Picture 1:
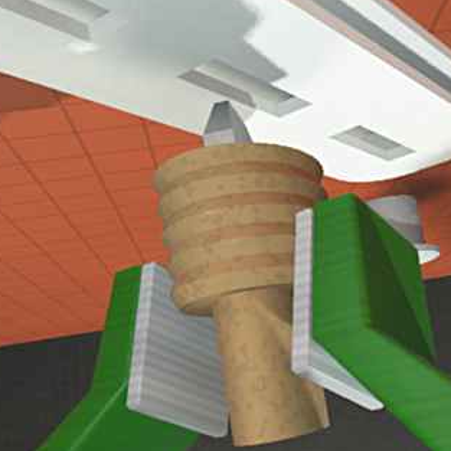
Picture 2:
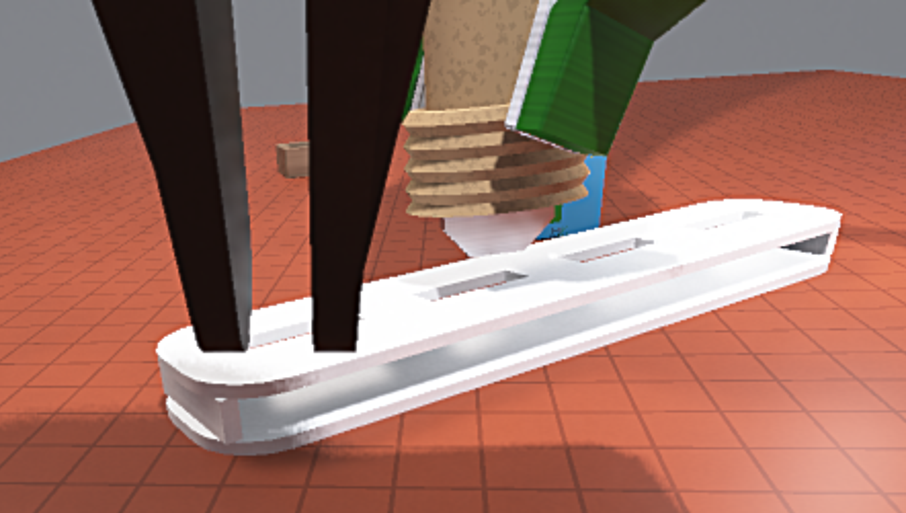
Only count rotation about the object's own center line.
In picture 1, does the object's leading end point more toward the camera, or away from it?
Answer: away
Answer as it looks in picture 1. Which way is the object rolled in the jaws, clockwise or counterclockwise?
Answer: clockwise
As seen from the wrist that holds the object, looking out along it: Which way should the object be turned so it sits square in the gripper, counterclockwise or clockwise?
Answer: counterclockwise
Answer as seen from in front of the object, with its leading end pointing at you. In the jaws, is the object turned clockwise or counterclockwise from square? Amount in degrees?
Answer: 24.7 degrees counterclockwise
